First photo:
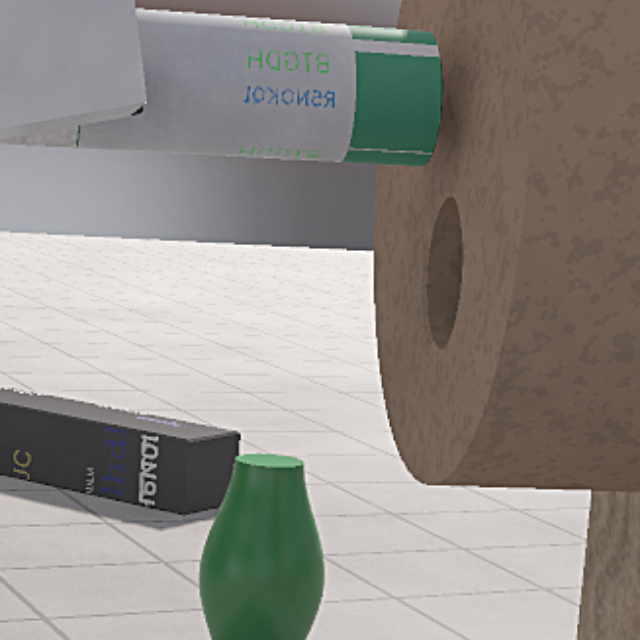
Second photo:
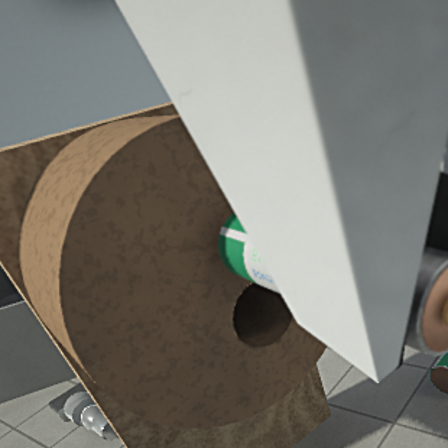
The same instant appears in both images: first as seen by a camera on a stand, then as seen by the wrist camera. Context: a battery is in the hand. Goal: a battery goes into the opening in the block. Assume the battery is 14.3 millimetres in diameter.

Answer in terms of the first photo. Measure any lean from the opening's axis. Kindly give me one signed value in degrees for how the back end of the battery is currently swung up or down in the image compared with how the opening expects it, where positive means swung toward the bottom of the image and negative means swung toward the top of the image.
+1.9°
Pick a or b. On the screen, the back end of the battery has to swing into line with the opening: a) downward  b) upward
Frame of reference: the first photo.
b
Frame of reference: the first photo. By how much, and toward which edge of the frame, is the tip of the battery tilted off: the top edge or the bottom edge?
1.9° toward the top edge
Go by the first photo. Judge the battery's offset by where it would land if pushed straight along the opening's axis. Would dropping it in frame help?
Yes
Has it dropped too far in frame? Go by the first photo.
No
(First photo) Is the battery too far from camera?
No
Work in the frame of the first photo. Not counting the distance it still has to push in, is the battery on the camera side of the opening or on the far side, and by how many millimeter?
On the camera side, 0.7 mm.
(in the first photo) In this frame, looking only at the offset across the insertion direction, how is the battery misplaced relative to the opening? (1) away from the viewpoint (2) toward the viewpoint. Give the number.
2
